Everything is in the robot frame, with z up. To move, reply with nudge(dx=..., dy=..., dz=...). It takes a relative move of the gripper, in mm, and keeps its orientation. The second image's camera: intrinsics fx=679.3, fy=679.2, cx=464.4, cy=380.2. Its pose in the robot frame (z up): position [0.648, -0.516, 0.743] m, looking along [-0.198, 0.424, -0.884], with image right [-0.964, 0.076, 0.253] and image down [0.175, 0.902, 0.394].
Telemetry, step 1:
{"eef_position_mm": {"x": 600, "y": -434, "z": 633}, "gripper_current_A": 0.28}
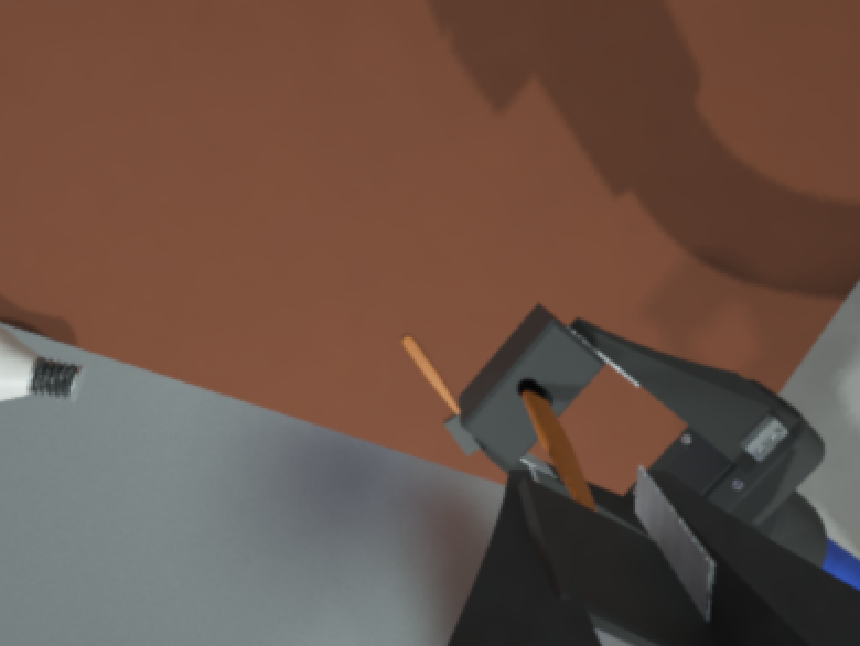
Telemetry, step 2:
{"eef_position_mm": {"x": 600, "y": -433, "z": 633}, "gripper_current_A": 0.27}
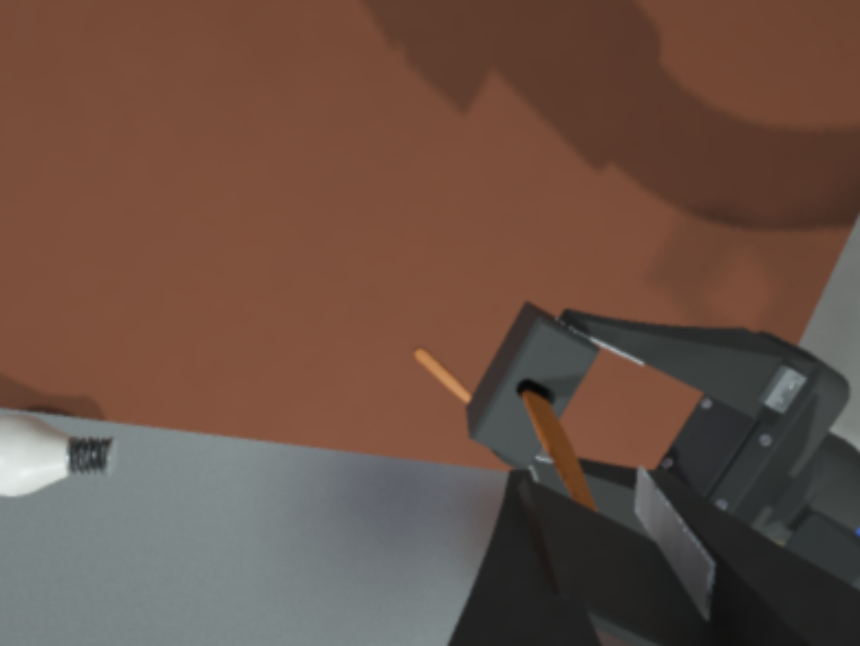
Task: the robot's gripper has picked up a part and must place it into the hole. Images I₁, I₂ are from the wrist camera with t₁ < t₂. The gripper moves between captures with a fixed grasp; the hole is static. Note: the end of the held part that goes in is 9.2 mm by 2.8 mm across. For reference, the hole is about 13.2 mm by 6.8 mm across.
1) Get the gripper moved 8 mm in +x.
nudge(dx=8, dy=0, dz=0)

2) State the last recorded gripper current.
0.27 A

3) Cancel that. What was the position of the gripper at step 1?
{"x": 600, "y": -434, "z": 633}
